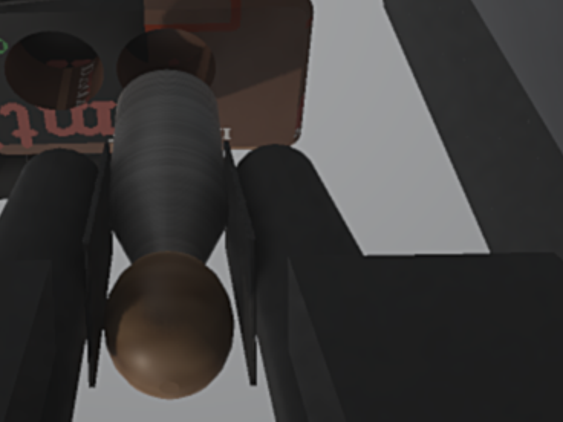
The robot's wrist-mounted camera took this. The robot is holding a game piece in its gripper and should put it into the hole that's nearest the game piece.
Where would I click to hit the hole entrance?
[166, 69]
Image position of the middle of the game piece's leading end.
[167, 109]
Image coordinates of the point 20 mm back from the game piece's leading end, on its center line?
[167, 193]
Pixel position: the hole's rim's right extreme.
[215, 68]
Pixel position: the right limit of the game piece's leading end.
[215, 109]
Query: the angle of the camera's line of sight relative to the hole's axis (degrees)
38
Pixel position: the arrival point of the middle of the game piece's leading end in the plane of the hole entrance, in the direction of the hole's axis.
[166, 76]
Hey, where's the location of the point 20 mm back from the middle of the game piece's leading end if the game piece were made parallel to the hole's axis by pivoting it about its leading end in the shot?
[169, 196]
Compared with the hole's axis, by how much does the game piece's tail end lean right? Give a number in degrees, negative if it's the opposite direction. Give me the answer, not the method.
-1
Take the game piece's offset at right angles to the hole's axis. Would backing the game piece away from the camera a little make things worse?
Yes
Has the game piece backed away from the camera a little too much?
Yes
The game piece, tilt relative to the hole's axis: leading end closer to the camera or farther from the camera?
farther
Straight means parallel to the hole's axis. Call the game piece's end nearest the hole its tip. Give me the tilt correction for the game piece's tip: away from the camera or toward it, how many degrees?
Toward the camera, 2°
